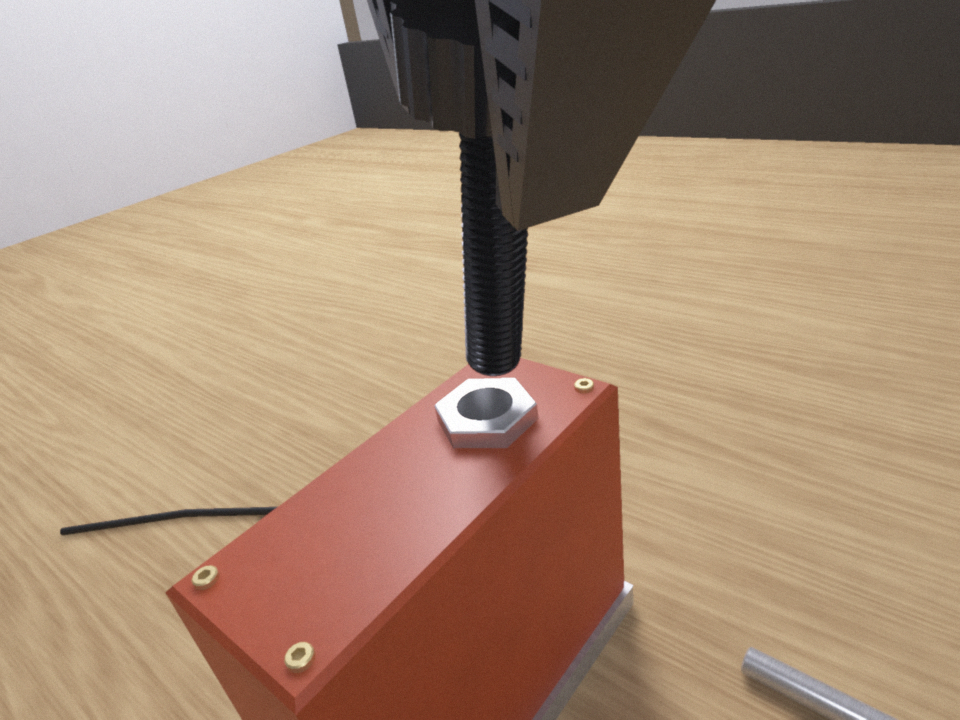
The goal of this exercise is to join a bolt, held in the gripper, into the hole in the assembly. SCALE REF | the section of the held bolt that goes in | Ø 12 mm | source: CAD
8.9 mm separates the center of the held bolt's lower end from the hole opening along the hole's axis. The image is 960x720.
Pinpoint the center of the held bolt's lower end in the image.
[493, 357]
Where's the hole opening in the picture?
[484, 403]
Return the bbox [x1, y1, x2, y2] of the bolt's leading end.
[466, 338, 520, 377]
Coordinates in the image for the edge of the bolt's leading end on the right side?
[519, 354]
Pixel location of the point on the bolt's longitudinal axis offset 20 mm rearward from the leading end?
[494, 285]
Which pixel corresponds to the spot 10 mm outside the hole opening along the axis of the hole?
[478, 364]
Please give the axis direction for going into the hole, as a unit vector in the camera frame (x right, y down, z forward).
[0.13, 0.84, 0.52]
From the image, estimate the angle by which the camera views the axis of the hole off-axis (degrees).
55
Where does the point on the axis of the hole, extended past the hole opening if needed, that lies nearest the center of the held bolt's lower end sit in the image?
[478, 368]
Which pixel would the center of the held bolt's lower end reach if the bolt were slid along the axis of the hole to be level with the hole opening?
[498, 391]
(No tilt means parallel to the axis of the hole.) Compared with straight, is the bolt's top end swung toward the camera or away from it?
The top end is swung toward the camera.
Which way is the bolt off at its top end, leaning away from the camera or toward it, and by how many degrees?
Toward the camera, 17°
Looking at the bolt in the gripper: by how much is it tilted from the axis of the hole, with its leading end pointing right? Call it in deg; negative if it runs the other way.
-6
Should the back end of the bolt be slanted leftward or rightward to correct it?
It should be slanted leftward.
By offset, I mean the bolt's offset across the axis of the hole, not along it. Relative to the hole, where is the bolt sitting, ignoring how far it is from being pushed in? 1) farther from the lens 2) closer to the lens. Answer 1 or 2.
1
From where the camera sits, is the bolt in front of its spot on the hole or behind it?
behind
